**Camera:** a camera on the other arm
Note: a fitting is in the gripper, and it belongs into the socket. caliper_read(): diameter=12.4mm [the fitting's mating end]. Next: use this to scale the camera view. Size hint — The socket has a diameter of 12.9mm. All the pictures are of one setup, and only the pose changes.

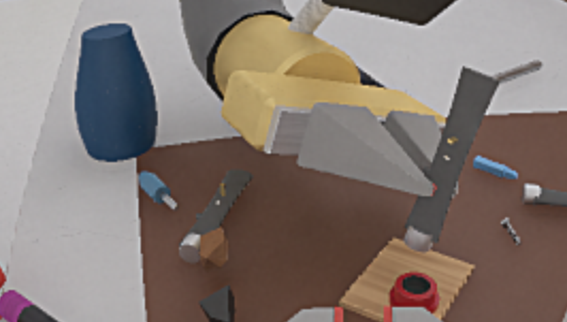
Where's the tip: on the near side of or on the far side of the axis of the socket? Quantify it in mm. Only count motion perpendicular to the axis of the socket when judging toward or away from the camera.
Far side, 2 mm
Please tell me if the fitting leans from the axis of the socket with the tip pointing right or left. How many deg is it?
Left, 12°

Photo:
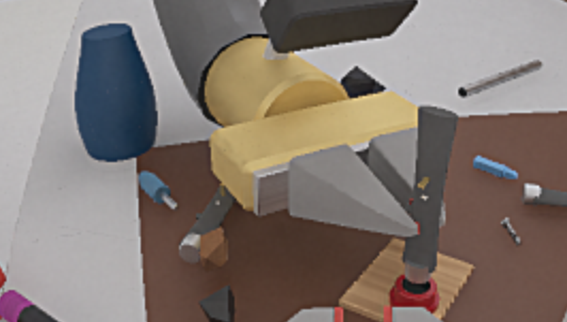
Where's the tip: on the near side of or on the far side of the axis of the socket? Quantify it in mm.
0 mm
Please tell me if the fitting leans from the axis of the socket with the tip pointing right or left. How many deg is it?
0°

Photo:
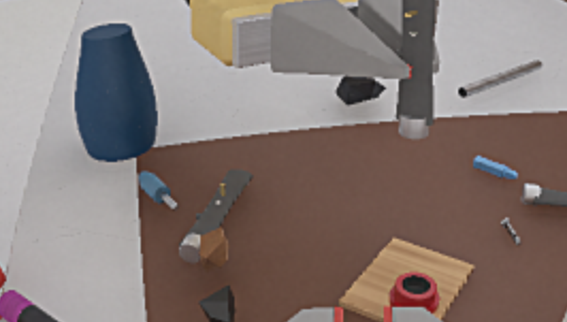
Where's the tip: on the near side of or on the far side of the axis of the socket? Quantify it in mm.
Far side, 10 mm
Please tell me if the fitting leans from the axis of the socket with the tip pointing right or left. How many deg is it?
Right, 4°

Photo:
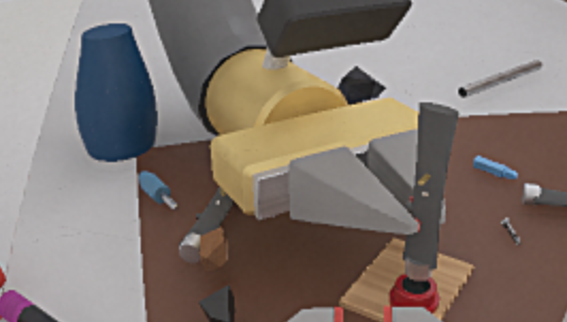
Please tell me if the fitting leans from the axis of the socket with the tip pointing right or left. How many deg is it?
0°

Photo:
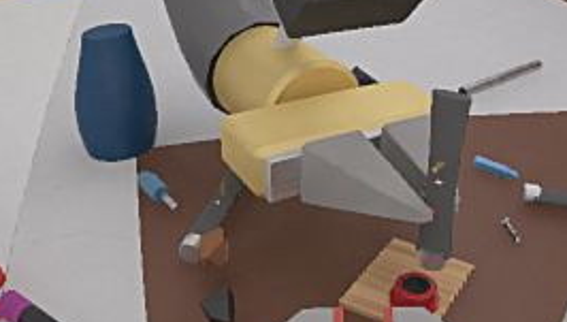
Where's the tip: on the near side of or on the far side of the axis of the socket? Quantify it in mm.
Far side, 1 mm
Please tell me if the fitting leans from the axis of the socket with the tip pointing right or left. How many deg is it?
Right, 1°

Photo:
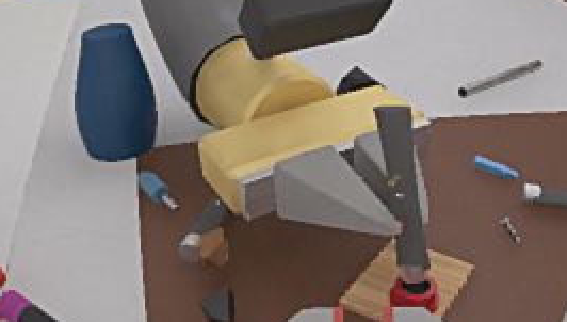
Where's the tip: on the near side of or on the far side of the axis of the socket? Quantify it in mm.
Far side, 1 mm
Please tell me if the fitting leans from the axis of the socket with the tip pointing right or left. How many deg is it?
Right, 12°

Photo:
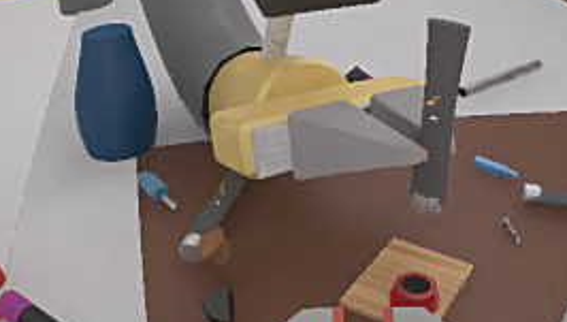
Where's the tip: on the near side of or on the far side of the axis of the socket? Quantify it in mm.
0 mm
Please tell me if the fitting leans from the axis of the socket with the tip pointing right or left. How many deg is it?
0°

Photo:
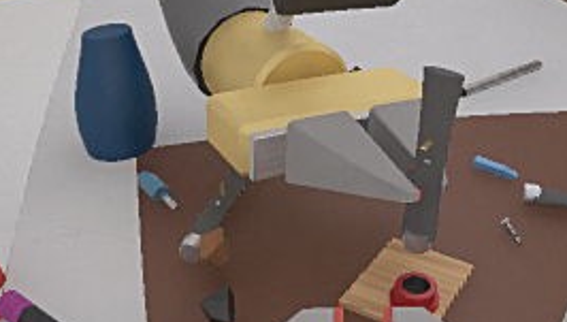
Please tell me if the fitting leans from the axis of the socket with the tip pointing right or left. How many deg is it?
Left, 2°
